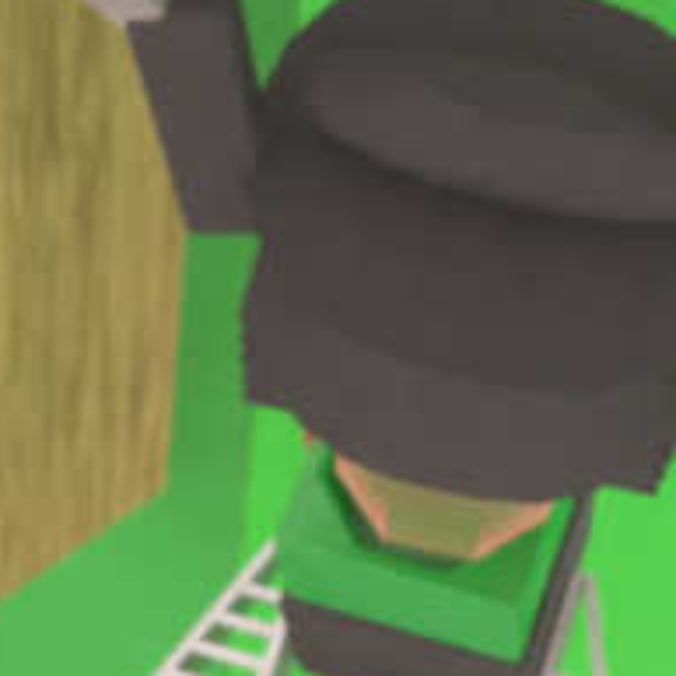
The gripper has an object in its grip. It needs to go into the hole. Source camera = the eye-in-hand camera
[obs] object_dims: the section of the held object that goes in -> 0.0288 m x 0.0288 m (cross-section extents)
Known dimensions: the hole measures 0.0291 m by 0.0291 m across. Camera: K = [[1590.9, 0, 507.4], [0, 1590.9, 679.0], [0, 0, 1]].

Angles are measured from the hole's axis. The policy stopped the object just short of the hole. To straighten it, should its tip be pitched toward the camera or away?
Its tip should be pitched toward the camera.
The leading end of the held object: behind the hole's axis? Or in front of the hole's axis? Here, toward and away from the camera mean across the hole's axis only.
in front
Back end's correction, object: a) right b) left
b
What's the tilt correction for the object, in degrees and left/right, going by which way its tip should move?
7° right
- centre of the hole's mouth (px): (436, 465)
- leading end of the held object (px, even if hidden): (449, 459)
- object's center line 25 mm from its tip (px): (468, 367)
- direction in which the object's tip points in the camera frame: [-0.13, 0.32, 0.94]
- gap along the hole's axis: 8.2 mm
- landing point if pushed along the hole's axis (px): (451, 488)
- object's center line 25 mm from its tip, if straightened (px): (442, 358)
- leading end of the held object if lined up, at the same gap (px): (433, 435)
